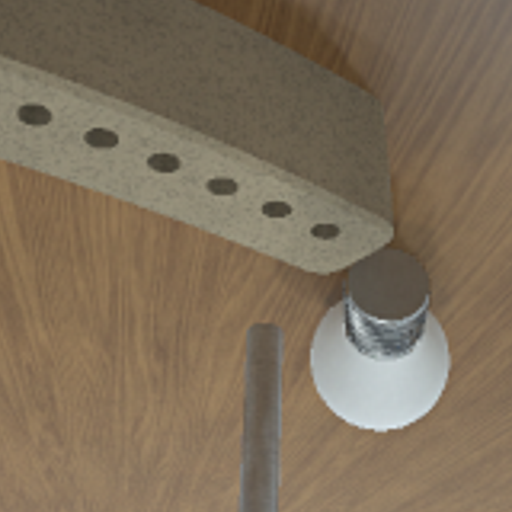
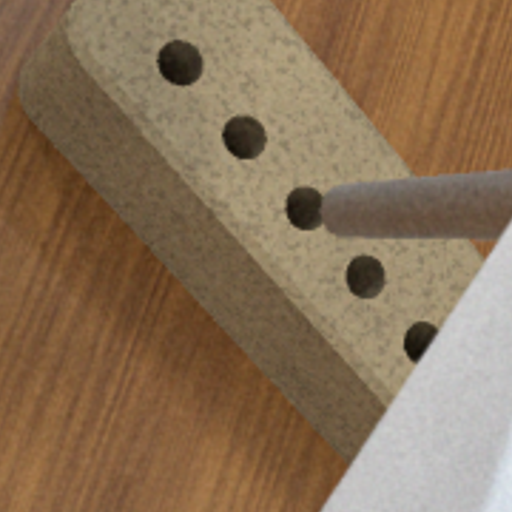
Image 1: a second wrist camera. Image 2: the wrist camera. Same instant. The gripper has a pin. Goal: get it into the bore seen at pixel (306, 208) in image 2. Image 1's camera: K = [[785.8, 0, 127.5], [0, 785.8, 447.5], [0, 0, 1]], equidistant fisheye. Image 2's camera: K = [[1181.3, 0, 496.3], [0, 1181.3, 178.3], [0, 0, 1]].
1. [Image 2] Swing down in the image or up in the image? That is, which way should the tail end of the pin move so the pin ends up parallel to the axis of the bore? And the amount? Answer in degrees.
Up, 6°
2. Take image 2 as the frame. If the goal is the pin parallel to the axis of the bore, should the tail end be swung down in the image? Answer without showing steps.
No
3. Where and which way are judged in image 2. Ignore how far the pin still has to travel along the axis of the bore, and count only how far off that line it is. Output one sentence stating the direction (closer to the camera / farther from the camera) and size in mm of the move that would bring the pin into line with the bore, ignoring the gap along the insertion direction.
Move it 12 mm farther from the camera.
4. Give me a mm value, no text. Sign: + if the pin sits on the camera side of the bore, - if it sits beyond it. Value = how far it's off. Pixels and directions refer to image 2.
12
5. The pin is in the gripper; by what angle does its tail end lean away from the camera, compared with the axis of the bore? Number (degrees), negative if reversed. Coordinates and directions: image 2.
-4
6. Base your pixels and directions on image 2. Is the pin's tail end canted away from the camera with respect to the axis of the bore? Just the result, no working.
No
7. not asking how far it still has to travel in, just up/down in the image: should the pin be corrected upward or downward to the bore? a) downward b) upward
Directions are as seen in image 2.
b
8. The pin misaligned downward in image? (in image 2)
Yes
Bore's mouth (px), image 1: [222, 186]
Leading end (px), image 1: [264, 332]
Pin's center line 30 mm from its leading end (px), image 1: [259, 493]
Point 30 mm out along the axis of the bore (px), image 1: [216, 317]
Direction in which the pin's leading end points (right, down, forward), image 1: [0.10, -0.92, 0.38]
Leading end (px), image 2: [345, 210]
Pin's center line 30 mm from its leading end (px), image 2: [469, 206]
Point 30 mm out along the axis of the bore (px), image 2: [398, 175]
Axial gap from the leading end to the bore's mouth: 0.036 m
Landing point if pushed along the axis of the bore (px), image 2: [239, 245]
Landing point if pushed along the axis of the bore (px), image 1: [267, 165]
